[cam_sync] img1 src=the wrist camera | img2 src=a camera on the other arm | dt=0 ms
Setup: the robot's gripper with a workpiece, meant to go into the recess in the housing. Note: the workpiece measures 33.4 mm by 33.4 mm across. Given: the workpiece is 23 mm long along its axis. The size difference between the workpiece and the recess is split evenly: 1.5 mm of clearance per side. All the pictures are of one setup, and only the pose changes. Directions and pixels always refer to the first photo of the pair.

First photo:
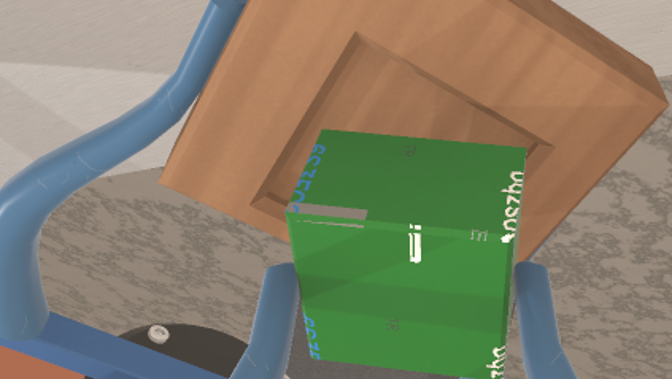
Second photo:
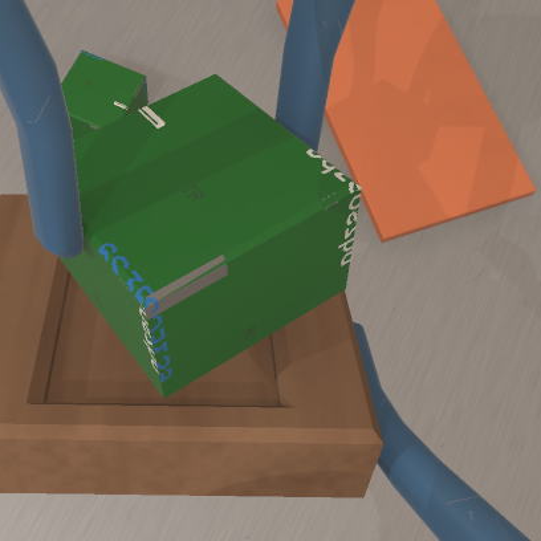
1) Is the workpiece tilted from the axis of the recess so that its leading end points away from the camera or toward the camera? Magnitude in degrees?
5° toward
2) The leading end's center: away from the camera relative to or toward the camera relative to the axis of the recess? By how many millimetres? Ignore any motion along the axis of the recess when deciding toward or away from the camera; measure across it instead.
2 mm away
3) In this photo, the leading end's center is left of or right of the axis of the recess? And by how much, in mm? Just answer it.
5 mm right
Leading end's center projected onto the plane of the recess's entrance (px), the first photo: (425,188)
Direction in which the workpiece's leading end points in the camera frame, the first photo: [0.15, -0.70, 0.70]

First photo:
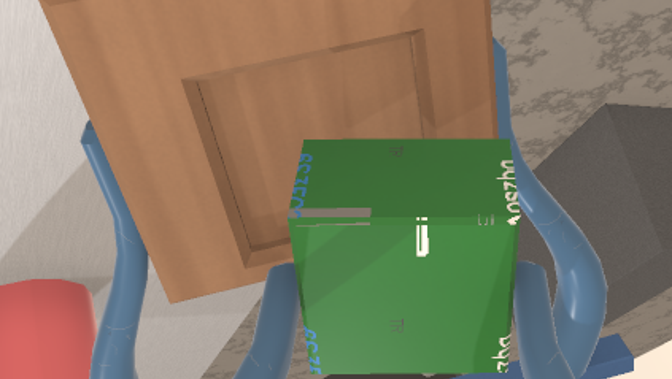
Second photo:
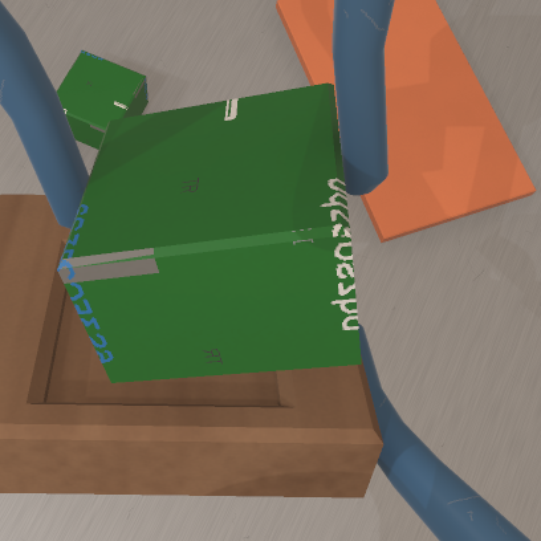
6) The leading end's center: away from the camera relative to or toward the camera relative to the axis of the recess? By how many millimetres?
10 mm away
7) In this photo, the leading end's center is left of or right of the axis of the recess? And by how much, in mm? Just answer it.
10 mm right
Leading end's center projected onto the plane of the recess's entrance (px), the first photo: (394,180)
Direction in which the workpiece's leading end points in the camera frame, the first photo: [-0.01, -0.66, 0.75]

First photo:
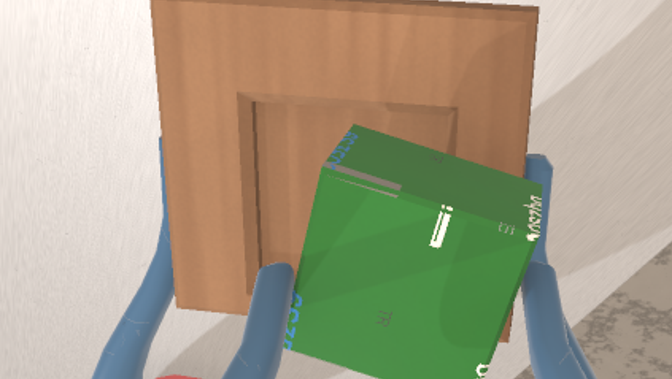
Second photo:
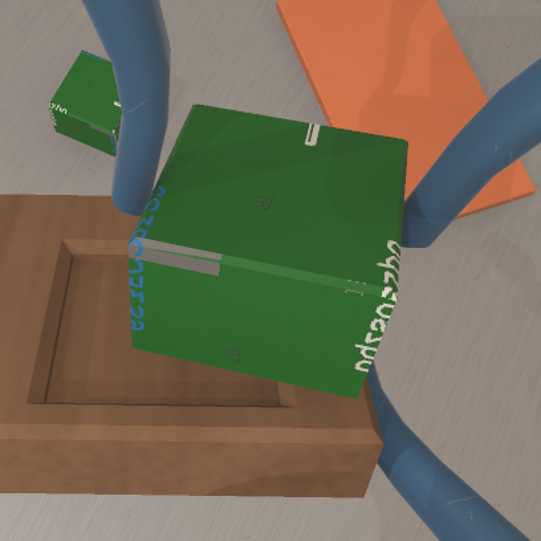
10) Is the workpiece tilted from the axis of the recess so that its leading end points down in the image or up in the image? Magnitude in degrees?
5° up
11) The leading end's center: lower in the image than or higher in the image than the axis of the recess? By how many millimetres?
3 mm lower
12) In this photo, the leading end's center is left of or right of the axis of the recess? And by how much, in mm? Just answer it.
16 mm right
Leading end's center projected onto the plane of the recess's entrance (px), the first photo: (428,226)
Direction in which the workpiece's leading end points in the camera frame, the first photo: [0.13, -0.46, 0.88]

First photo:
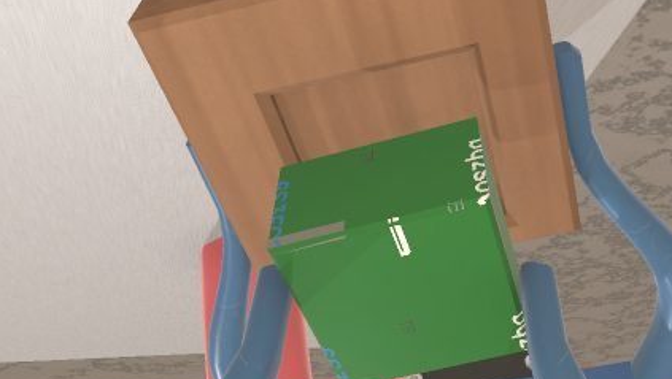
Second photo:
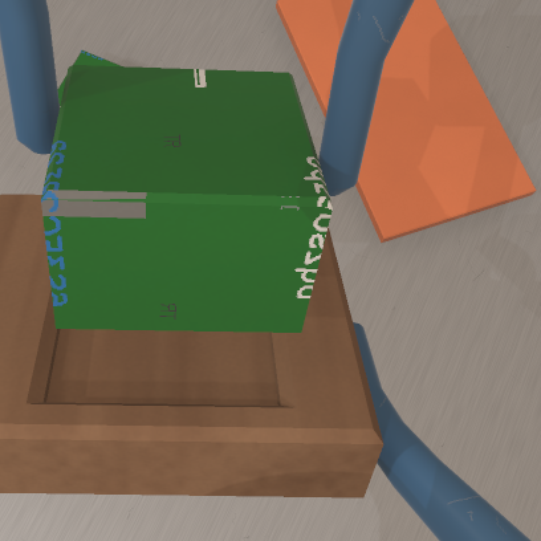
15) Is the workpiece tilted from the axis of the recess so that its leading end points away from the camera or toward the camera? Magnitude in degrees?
1° toward
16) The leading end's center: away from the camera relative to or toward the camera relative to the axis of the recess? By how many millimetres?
2 mm away
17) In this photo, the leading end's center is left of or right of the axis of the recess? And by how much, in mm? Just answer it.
3 mm right
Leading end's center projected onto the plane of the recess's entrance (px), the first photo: (407,171)
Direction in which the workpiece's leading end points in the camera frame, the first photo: [-0.05, -0.67, 0.74]
